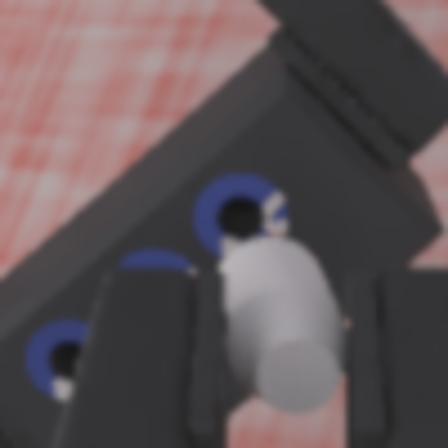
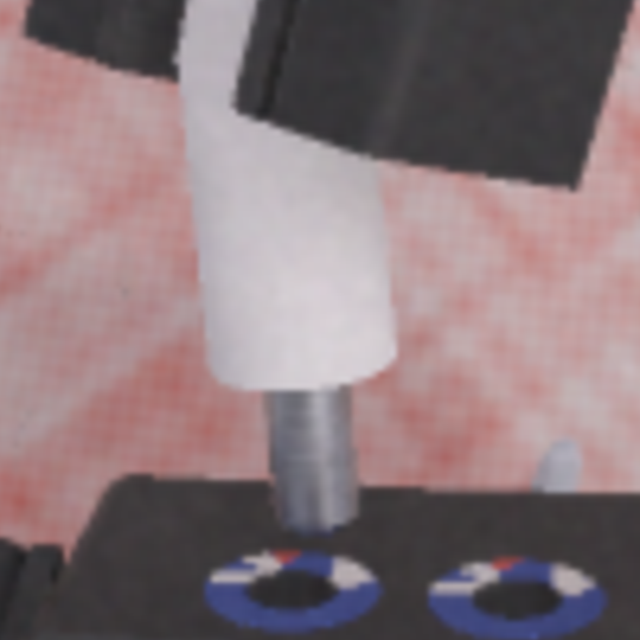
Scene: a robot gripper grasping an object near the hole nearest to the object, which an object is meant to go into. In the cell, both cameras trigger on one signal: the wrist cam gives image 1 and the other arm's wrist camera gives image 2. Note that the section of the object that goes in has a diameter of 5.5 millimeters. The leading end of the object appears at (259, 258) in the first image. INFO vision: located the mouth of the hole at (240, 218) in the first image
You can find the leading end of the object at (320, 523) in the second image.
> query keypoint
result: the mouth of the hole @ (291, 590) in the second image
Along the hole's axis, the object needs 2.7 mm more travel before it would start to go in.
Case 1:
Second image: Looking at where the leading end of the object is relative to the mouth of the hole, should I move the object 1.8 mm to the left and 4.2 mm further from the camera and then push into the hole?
Not yet. That move goes the wrong way. Tilt the object's rear end 5° to the right, pivoting on its tip. Shift the object 1.8 mm to the left and 4.2 mm nearer to the camera. Then push it straight in.
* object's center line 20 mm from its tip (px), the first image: (277, 314)
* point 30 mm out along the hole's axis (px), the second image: (284, 121)
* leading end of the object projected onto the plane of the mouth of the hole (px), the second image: (320, 561)
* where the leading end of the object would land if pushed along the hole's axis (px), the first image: (259, 250)
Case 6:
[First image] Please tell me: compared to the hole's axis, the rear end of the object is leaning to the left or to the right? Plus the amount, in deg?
5° right
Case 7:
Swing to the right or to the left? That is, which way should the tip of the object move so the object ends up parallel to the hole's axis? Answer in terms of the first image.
right
